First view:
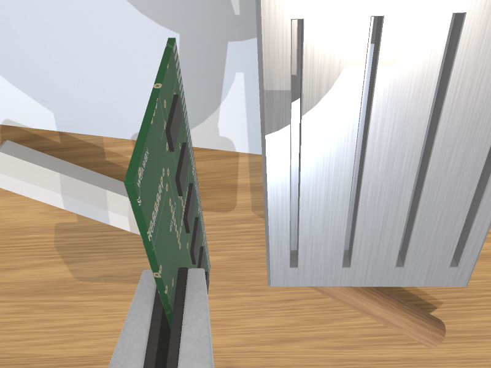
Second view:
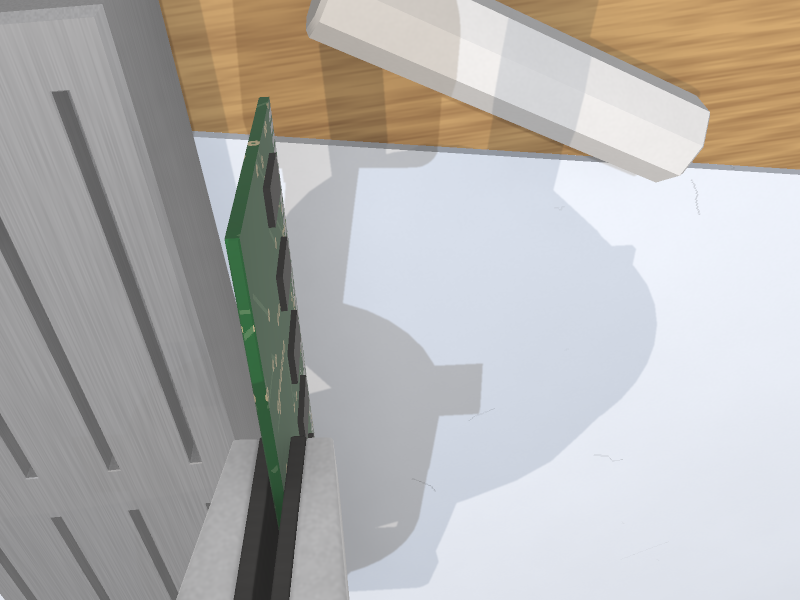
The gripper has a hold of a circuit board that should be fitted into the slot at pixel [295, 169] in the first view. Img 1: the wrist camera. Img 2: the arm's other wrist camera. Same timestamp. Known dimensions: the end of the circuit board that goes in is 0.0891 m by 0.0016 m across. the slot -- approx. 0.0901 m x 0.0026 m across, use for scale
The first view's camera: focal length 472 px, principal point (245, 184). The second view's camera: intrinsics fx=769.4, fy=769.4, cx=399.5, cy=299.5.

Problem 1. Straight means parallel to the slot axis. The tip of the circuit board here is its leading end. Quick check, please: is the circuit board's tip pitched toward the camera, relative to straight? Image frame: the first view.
Yes
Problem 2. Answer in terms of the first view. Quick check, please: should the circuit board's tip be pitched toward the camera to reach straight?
No
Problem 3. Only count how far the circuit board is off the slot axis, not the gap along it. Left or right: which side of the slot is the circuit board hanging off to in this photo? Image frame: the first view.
left
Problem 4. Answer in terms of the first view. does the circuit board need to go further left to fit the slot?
no
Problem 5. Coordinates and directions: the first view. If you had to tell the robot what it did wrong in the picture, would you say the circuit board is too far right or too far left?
I'd say it's too far left.
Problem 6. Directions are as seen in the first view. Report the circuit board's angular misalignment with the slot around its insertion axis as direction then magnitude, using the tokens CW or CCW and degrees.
CW 2
